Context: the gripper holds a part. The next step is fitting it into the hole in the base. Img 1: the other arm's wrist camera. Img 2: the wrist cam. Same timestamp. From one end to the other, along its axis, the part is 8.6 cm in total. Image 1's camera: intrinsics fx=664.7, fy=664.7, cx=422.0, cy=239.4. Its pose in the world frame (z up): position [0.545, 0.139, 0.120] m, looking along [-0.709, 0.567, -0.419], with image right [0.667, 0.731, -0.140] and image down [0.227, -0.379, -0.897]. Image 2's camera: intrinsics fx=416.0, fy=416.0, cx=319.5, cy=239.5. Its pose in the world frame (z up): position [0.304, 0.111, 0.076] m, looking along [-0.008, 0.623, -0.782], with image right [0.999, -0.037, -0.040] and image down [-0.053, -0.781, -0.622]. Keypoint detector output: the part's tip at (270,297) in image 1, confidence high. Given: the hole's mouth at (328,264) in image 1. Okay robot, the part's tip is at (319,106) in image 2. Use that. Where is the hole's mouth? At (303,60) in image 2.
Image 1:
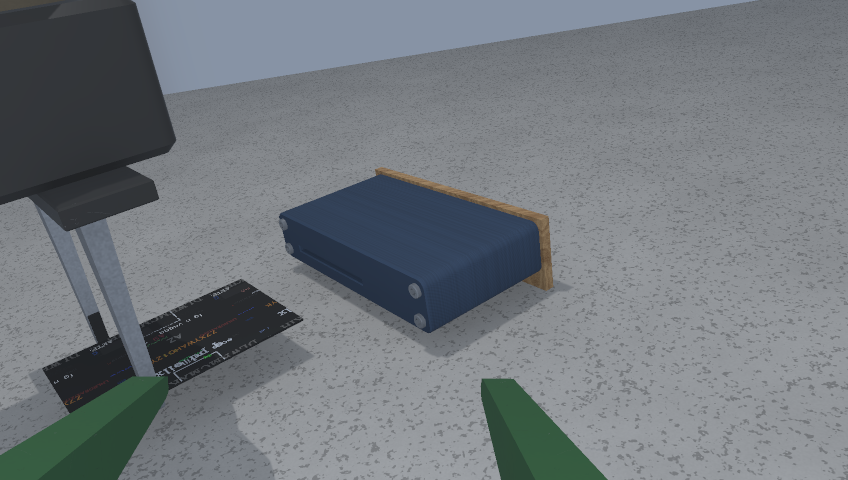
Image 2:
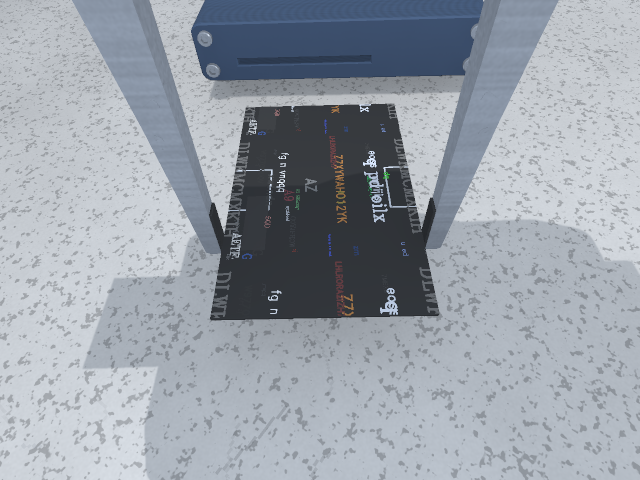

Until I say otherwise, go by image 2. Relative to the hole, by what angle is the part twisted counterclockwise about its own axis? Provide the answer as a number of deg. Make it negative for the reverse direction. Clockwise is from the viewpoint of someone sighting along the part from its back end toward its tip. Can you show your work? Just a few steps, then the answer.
Across its tip, its midline runs from (249,107) to (390,104)
Matched to the hole, that would run from (250,109) to (390,103)
So it's rolled about 1° clockwise
Final answer: -1
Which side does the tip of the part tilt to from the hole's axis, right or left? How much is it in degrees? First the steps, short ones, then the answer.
Tip at (319,106)
50 mm back along its center line: (322,206)
If it were straight, that would be at (315,206)
The difference has a component of 6.9 px right
At about 3.45 px/mm, that's 6.9 / 3.45 = 2.0 mm
Its back end leans asin(2.0 / 50) = 2° that way, so its tip points left
Final answer: left, 2°
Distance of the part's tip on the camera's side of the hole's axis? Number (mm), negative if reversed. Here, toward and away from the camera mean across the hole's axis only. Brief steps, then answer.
Image 2: tip at (319,106), hole at (303,60)
Image 1: tip at (270,297), hole at (328,264)
Let g be the gap along the axis, d the offset away from image 2's camera, and s the offset to the right in image 2
s ≈ 7.6 mm
In image 2 it looks 14.3 mm out along the axis: 0.48 g + 0.88 d - 0.04 s = 14.3
In image 1 it looks 28.3 mm out along the axis: 0.92 g + 0.22 d - 0.32 s = 28.3
Solving: g = 33.9 mm, d = -1.9 mm
Final answer: 1.9
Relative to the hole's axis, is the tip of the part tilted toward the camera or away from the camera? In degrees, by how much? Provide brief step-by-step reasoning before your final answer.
If it were straight, the part would be seen about 34° from end-on
It's seen about 33° from end-on
Its back end leans 34 - 33 = 1° toward the camera, so its tip points away from the camera
Final answer: away, 1°
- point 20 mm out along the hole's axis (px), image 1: (291,281)
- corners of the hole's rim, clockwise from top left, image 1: (299,246), (361,279), (362,284), (300,250)
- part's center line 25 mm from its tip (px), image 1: (217,323)
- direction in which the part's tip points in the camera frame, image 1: [0.75, -0.37, 0.55]
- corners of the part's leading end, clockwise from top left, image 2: (249,106), (390,103), (390,105), (250,108)
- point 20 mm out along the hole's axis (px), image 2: (301,87)
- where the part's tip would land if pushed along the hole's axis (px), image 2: (322,58)
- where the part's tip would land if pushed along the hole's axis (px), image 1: (337,267)
